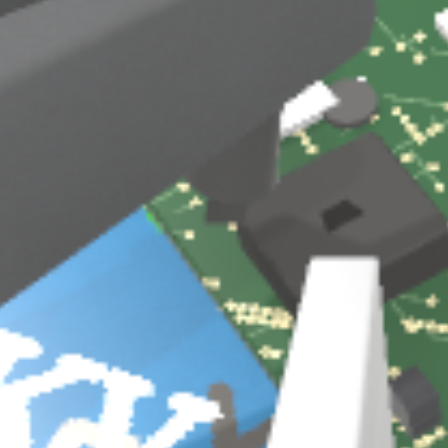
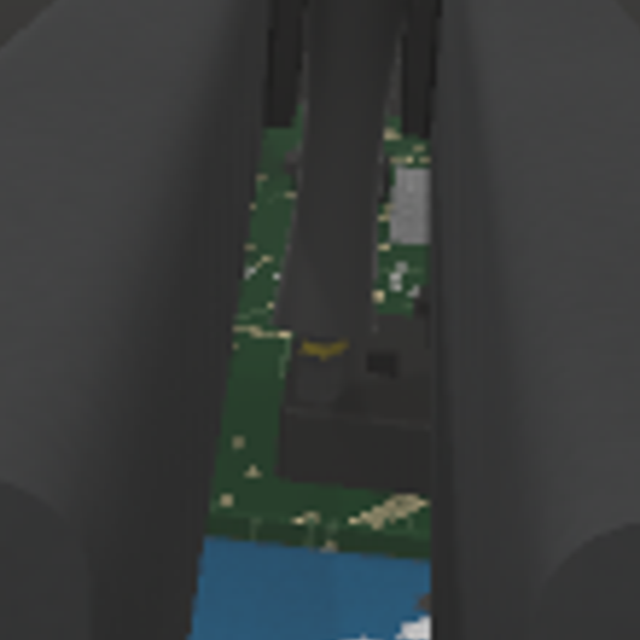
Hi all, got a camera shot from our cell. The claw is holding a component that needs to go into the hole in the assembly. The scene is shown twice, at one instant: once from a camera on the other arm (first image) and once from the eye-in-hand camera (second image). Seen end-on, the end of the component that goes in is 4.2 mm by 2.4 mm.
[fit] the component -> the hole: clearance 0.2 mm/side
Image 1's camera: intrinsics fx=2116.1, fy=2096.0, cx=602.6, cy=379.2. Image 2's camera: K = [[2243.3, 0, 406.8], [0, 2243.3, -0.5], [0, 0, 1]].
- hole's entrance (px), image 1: [339, 214]
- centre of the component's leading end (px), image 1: [221, 215]
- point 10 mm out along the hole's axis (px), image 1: [329, 156]
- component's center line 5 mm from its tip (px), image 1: [228, 181]
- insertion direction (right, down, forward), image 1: [0.00, 0.52, 0.85]
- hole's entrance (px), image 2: [382, 363]
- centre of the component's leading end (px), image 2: [316, 398]
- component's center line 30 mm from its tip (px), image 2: [354, 33]
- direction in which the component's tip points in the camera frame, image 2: [-0.10, 0.99, 0.03]
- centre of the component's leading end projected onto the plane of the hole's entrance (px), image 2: [313, 424]
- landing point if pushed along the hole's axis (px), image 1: [225, 229]
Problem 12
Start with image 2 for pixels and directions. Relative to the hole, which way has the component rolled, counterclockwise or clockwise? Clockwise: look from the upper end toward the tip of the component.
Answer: clockwise
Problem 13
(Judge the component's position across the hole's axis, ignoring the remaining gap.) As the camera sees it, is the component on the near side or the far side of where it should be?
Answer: the near side
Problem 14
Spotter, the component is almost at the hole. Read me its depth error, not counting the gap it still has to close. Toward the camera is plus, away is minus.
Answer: +11 mm
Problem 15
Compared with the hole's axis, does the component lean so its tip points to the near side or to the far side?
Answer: near side
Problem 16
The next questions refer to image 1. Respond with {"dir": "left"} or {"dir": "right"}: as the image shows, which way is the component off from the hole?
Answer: {"dir": "left"}
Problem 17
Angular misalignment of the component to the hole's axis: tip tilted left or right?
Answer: left
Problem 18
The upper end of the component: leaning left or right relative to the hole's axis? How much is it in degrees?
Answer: right, 18°
